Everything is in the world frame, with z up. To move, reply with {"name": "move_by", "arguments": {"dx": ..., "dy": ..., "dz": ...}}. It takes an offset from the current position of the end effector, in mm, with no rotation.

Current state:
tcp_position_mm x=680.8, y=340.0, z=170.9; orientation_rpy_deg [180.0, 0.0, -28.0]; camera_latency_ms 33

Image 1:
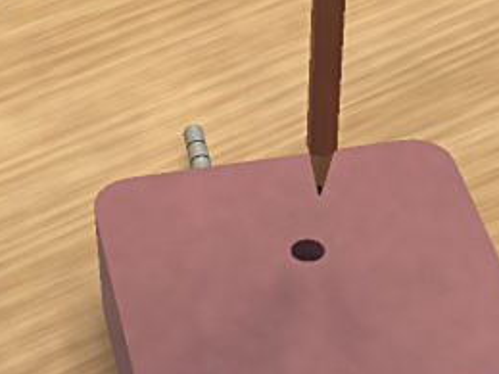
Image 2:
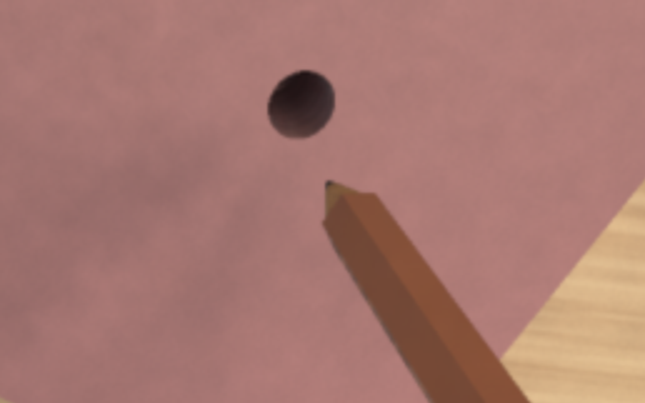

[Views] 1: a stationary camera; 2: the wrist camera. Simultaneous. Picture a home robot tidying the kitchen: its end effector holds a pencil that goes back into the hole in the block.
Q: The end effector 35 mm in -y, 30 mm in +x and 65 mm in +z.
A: {"name": "move_by", "arguments": {"dx": 30.0, "dy": -35.0, "dz": 65.0}}
